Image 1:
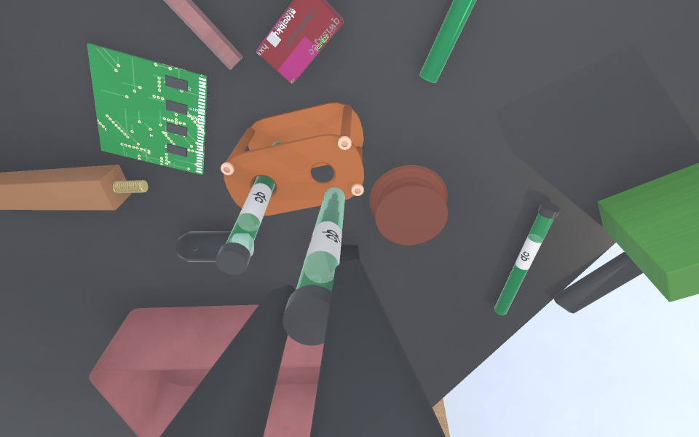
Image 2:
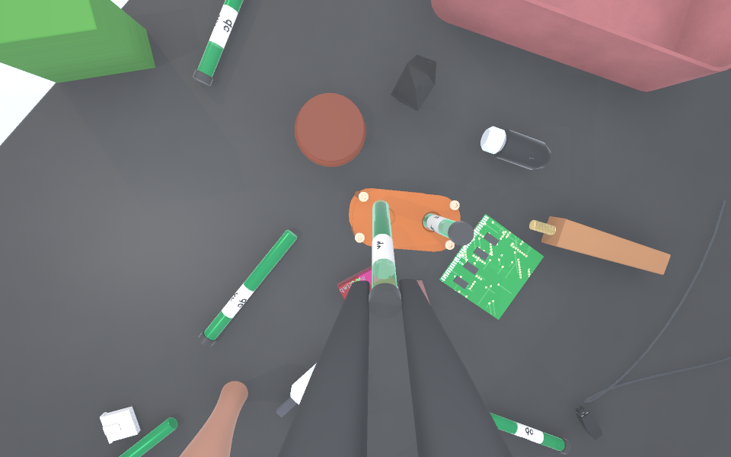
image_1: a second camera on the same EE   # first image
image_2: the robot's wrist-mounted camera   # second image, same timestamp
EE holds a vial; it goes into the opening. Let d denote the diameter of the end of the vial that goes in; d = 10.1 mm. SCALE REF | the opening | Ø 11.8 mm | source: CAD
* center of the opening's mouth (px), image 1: [322, 174]
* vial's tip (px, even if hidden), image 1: [334, 197]
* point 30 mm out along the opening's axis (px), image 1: [316, 207]
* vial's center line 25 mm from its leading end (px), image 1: [331, 212]
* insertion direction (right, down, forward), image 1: [0.02, -0.58, 0.81]
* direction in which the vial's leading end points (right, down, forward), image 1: [0.00, -0.32, 0.95]
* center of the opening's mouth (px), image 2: [385, 217]
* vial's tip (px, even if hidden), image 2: [380, 207]
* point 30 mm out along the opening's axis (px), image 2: [392, 222]
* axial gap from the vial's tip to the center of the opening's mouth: 11.8 mm
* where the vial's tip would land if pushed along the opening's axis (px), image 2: [378, 205]
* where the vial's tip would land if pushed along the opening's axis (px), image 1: [336, 184]
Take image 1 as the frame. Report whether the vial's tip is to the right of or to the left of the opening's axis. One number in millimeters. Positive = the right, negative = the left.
7.6
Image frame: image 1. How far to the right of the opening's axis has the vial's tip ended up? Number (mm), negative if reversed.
7.6
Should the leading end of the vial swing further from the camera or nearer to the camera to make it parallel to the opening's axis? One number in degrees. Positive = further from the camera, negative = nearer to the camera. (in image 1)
-17
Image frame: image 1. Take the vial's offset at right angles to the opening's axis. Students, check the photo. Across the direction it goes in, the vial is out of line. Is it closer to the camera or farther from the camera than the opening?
Farther
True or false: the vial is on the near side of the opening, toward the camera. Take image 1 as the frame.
False
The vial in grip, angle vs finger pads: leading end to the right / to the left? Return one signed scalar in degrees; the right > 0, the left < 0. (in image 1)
0
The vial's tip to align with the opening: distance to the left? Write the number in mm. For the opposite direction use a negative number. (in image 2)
-4.5
